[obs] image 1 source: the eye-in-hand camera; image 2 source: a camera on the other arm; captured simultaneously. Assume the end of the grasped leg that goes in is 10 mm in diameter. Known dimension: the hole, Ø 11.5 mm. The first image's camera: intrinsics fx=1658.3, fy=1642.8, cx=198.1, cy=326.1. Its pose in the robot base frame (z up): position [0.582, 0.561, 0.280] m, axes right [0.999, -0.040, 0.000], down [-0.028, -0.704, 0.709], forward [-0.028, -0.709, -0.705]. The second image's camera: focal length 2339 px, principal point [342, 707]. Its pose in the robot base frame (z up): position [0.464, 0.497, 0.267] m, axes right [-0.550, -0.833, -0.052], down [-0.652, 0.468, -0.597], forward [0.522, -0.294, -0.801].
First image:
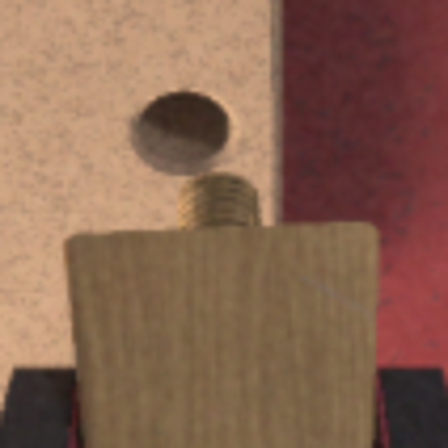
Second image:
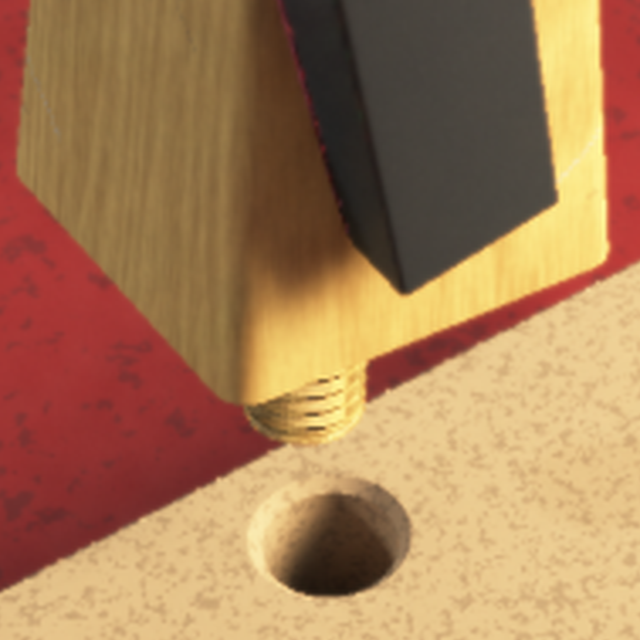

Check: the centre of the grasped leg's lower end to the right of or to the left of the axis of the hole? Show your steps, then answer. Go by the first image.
Tip at [218, 198], hole at [184, 133]
Gap along the axis ≈ 11.3 mm
Pushed straight in, it lands at [217, 138]
Its miss has a component of 33.5 px right
Scale that way ≈ 8.17 px/mm
Offset = 33.5 / 8.17 = 4.1 mm
Answer: right
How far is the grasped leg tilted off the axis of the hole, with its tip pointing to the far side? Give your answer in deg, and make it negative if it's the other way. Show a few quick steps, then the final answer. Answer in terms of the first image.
Tip at [218, 198]
30 mm back along its center line: [226, 402]
If it were straight, that would be at [220, 383]
The difference has a component of 20.7 px to the far side
At about 6.34 px/mm, that's 20.7 / 6.34 = 3.3 mm
Its tail end leans asin(3.3 / 30) = 6° that way, so its tip points to the near side
Answer: -6
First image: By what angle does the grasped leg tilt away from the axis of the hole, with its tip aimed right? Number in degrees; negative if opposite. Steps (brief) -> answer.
Tip at [218, 198]
30 mm back along its center line: [226, 402]
If it were straight, that would be at [220, 383]
The difference has a component of 6.3 px right
At about 9.46 px/mm, that's 6.3 / 9.46 = 0.7 mm
Its tail end leans asin(0.7 / 30) = 1° that way, so its tip points left
Answer: -1
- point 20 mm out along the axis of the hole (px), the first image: [183, 242]
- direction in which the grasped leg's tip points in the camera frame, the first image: [-0.02, -0.78, 0.62]
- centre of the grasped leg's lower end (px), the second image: [303, 407]
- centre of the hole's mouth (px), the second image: [329, 535]
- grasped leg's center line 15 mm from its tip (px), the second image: [306, 256]
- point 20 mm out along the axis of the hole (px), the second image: [314, 363]
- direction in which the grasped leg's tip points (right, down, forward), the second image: [-0.03, 0.66, 0.75]
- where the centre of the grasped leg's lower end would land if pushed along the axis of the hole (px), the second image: [312, 501]
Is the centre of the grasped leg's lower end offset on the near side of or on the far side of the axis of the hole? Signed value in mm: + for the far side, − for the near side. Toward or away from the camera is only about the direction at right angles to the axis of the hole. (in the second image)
4.0
